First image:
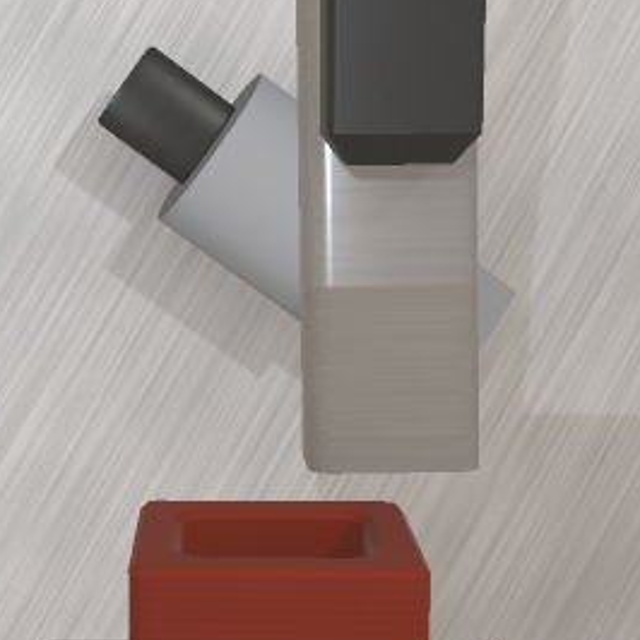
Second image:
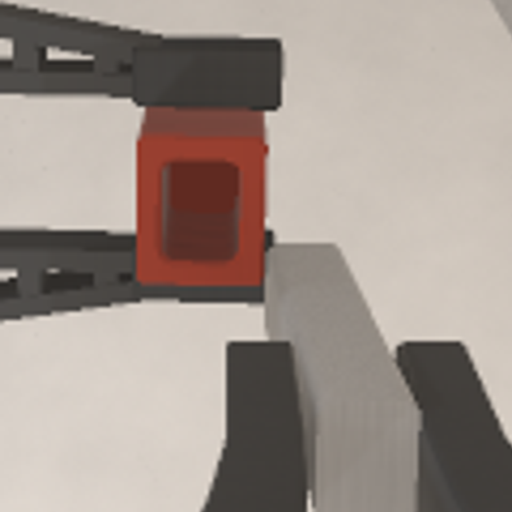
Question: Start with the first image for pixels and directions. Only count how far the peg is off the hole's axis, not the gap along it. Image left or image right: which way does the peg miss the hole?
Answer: Image right
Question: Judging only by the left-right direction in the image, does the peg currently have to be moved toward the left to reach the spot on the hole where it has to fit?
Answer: Yes
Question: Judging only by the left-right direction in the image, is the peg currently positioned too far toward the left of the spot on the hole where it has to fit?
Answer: No
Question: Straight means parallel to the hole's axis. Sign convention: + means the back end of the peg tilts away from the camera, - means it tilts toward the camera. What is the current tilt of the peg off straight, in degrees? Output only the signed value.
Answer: +4
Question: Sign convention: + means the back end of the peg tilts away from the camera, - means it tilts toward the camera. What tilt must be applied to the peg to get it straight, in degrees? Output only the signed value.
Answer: -4
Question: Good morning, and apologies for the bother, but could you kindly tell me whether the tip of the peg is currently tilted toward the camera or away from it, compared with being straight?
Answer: Toward
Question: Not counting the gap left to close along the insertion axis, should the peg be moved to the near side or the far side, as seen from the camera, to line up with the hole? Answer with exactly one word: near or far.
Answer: near
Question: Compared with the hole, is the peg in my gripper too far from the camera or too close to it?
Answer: It's too far from the camera.
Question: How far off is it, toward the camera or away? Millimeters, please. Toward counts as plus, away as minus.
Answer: -12.4 mm
